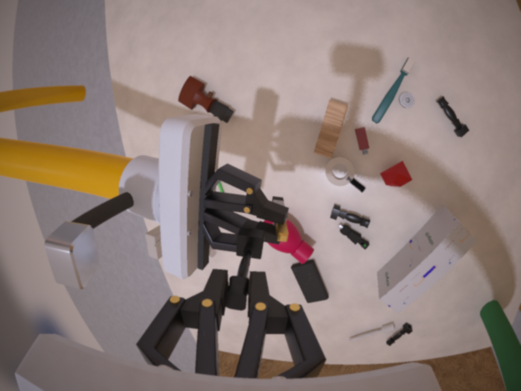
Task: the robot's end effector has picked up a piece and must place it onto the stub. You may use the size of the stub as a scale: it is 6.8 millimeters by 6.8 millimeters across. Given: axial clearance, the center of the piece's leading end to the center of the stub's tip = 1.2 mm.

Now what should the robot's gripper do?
Swing the piece's tail end 7° to the right, pivoting on its leading end. Roll it 2° clockwise, as seen from its tail end. Shift the piece 21.8 mm to the right and 1.7 mm further from the camera. Then slide it straight on.
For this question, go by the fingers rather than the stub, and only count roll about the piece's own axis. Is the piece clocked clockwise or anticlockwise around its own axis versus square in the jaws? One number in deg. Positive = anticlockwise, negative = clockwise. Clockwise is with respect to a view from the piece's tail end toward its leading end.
-3
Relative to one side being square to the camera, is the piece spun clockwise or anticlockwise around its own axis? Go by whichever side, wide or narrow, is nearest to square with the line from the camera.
Anticlockwise
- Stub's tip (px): (283, 238)
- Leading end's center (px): (251, 239)
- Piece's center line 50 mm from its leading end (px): (238, 289)
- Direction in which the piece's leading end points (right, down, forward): [0.11, -0.39, 0.92]
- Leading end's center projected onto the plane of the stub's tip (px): (251, 238)
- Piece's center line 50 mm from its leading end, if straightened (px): (249, 290)
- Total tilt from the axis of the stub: 7°
